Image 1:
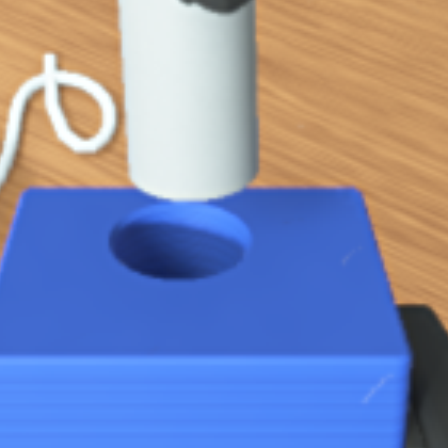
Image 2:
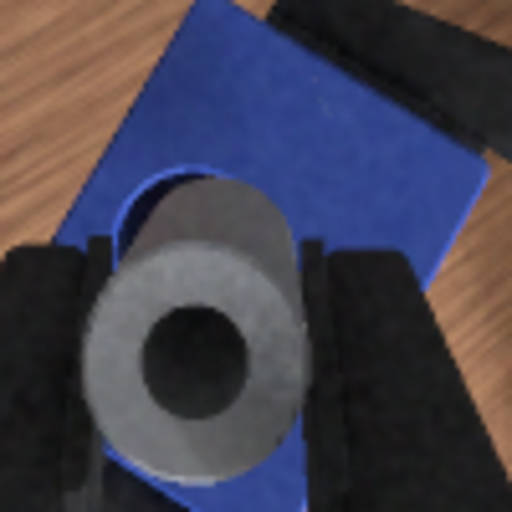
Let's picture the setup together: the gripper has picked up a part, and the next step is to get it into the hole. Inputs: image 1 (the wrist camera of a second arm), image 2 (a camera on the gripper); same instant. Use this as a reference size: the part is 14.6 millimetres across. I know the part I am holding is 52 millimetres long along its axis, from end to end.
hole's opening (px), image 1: (180, 238)
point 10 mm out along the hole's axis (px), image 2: (191, 263)
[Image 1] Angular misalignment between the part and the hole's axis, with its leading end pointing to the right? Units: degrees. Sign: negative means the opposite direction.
+2
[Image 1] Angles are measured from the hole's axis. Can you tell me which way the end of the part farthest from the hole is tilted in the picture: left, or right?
Left
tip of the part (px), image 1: (194, 167)
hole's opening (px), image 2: (192, 252)
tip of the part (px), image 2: (217, 257)
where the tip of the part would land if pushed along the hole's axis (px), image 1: (194, 247)
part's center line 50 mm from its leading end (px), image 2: (196, 355)
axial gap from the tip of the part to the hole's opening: 10 mm
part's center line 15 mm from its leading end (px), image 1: (189, 42)
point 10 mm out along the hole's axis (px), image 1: (179, 161)
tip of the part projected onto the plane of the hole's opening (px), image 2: (216, 247)
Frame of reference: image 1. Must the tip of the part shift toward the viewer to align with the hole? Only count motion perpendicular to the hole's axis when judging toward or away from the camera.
no
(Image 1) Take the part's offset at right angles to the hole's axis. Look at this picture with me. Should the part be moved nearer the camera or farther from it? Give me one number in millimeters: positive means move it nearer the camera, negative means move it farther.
-2 mm
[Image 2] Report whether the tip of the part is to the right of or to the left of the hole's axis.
right
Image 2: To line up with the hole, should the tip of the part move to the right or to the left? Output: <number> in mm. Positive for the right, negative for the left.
-2
